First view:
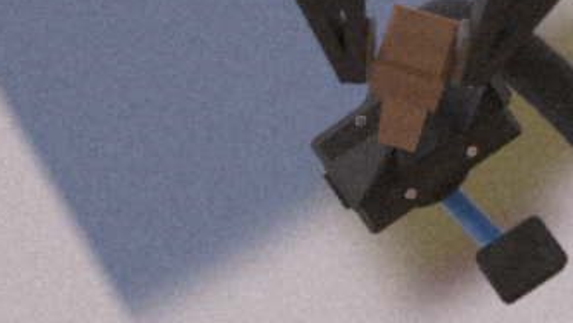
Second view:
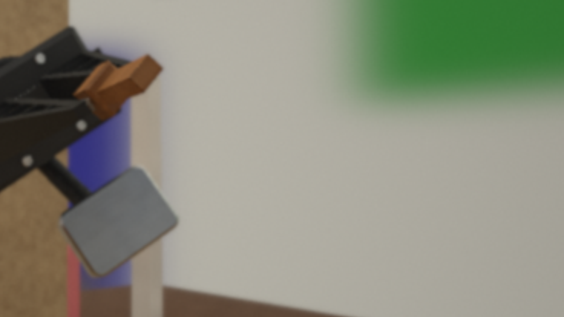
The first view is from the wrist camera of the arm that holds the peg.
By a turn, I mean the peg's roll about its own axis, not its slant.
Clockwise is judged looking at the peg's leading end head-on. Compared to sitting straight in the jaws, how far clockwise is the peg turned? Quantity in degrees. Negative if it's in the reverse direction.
-16
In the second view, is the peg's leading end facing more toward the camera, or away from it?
toward
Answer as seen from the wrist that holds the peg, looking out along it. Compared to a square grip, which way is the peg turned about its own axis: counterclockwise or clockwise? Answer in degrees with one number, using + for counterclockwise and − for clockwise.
-16
